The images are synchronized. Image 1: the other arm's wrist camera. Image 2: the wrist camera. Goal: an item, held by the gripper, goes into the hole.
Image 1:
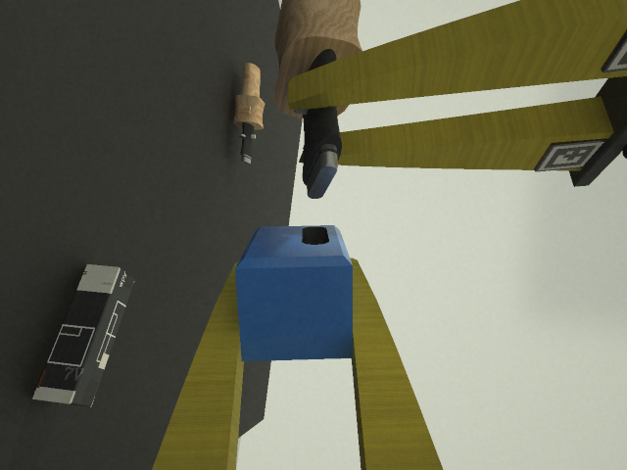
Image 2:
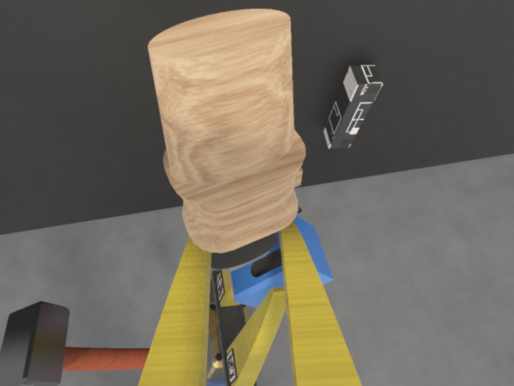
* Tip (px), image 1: [321, 183]
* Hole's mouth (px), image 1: [315, 234]
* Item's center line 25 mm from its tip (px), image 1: [319, 115]
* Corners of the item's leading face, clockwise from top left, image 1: [322, 165], [339, 167], [321, 199], [306, 198]
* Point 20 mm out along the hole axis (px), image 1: [313, 169]
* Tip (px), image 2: [245, 259]
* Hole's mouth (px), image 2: [270, 261]
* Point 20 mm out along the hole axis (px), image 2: [243, 249]
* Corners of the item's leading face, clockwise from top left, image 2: [222, 263], [264, 245], [269, 254], [226, 273]
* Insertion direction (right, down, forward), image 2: [0.59, 0.40, 0.70]
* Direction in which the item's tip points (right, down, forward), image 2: [0.02, 0.61, 0.79]
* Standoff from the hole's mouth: 16 mm
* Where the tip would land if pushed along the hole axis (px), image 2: [267, 268]
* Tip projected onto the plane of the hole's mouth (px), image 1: [322, 236]
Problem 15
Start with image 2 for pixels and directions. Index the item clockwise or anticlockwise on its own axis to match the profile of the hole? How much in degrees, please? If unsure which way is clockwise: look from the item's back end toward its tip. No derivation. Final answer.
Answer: 13.6° clockwise
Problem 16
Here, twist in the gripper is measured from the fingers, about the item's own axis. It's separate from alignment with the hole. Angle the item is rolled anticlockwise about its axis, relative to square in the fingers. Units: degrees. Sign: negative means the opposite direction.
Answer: +22.7
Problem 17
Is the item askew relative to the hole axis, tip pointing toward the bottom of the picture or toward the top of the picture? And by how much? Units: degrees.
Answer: 23.4° down
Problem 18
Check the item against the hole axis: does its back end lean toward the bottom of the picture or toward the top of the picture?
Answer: Up
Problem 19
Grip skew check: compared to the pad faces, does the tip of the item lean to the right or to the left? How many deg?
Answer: 0.0°
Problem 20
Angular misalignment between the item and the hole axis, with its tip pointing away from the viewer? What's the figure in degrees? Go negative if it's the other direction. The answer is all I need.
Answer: +27.9
